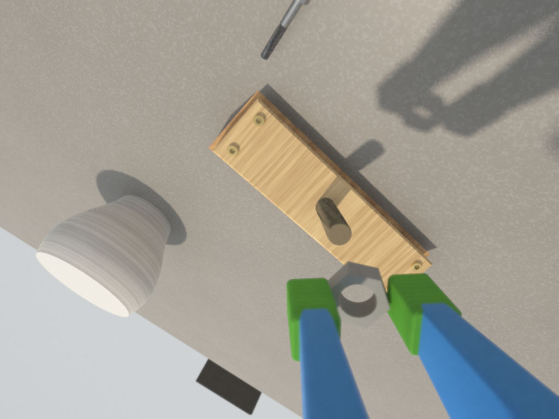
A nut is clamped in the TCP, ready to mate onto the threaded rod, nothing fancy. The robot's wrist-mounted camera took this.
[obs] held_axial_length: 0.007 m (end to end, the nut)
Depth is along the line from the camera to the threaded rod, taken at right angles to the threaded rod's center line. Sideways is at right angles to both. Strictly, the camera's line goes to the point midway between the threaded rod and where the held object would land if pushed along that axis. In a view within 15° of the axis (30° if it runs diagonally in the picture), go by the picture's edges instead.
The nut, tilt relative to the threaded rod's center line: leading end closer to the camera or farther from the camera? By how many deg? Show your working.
Leading end at (357, 286)
10 mm back along its center line: (358, 309)
If it were straight, that would be at (368, 309)
The difference has a component of 4.3 px closer to the camera
At about 3.84 px/mm, that's 4.3 / 3.84 = 1.1 mm
Its tail end leans asin(1.1 / 10) = 6° that way, so its leading end points farther from the camera
=> Farther, 6°

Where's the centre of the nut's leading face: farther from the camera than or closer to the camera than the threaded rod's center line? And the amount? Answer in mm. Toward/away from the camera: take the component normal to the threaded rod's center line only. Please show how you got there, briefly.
Leading end at (357, 286), threaded rod at (339, 234)
Gap along the axis ≈ 28.0 mm
Pushed straight on, it lands at (335, 242)
Its miss has a component of 5.0 px farther from the camera
Scale that way ≈ 2.84 px/mm
Offset = 5.0 / 2.84 = 1.8 mm
=> Farther, 1.8 mm

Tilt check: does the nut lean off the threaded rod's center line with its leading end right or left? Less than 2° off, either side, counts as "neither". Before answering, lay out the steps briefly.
Leading end at (357, 286)
10 mm back along its center line: (358, 309)
If it were straight, that would be at (368, 309)
The difference has a component of 8.6 px left
At about 4.51 px/mm, that's 8.6 / 4.51 = 1.9 mm
Its tail end leans asin(1.9 / 10) = 11° that way, so its leading end points right
=> Right
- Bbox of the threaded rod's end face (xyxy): [328, 223, 351, 245]
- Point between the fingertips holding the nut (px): (357, 294)
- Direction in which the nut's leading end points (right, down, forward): [0.18, -0.29, 0.94]
